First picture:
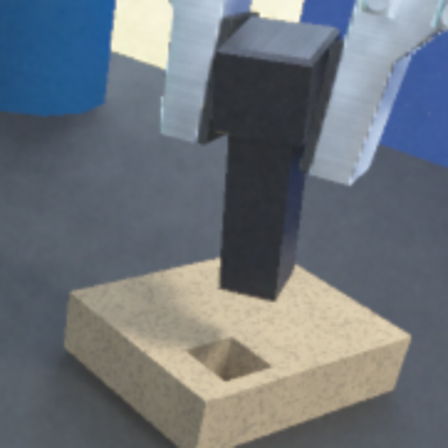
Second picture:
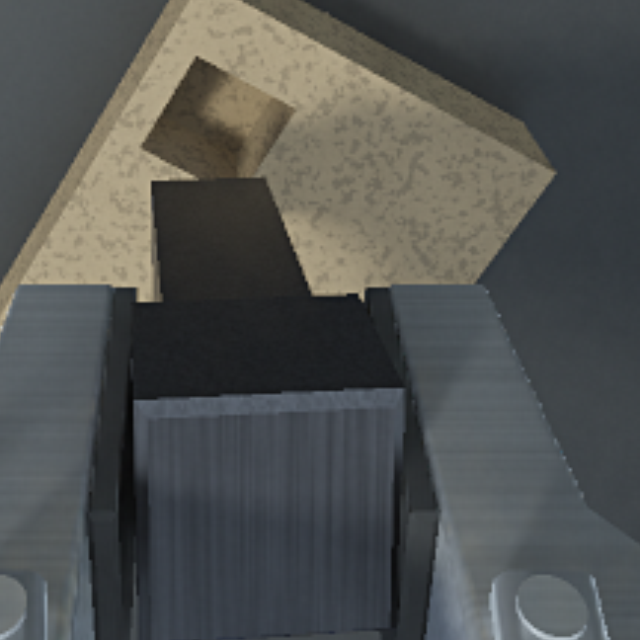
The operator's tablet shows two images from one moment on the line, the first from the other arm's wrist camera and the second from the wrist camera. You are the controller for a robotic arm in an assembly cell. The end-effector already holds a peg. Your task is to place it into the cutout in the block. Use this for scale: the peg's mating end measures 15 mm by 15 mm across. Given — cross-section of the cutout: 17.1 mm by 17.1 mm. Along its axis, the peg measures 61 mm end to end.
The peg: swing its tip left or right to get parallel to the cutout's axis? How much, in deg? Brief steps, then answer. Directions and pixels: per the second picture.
Tip at (208, 232)
50 mm back along its center line: (254, 446)
If it were straight, that would be at (210, 521)
The difference has a component of 45.2 px right
At about 11.38 px/mm, that's 45.2 / 11.38 = 4.0 mm
Its rear end leans asin(4.0 / 50) = 5° that way, so its tip points left
Final answer: Right, 5°
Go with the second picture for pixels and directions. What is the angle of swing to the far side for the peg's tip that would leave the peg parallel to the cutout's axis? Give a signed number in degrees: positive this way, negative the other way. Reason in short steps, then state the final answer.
If it were straight, the peg would be seen about 30° from end-on
It's seen about 22° from end-on
Its rear end leans 30 - 22 = 8° to the near side, so its tip points to the far side
Final answer: -8
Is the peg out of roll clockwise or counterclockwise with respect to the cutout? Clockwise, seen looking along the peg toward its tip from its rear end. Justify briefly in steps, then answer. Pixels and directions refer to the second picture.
Across its tip, its midline runs from (154, 234) to (261, 230)
Matched to the cutout, that would run from (161, 208) to (254, 255)
So it's rolled about 30° counterclockwise
Final answer: Counterclockwise
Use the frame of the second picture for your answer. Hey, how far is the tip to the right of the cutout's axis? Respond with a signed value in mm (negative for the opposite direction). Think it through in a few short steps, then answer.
Tip at (208, 232), cutout at (217, 128)
Gap along the axis ≈ 20.8 mm
Pushed straight in, it lands at (207, 160)
Its miss has a component of 10.8 px left
Scale that way ≈ 6.71 px/mm
Offset = 10.8 / 6.71 = 1.6 mm
Final answer: -1.6
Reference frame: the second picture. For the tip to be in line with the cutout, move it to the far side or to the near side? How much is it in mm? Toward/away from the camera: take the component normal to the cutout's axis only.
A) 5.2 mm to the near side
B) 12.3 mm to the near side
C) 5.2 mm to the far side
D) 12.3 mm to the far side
A
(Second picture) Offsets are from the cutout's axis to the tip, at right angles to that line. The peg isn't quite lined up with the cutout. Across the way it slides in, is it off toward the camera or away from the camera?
away
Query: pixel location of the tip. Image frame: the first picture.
(256, 281)
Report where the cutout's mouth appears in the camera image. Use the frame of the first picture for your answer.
(228, 358)
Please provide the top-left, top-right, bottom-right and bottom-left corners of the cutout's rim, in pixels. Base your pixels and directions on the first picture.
(183, 350), (231, 336), (273, 366), (225, 382)
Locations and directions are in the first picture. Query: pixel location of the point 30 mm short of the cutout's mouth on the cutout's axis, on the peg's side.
(251, 254)
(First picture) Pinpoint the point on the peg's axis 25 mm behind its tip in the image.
(264, 191)
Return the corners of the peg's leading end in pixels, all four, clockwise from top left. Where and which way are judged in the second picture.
(153, 182), (261, 178), (261, 280), (155, 285)
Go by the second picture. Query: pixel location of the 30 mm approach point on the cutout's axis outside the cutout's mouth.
(220, 232)
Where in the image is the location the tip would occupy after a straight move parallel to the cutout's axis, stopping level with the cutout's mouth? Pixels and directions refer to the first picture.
(240, 351)
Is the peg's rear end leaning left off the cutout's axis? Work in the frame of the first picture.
Yes
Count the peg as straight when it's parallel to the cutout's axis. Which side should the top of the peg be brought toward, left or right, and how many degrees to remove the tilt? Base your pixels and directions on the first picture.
Right, 6°
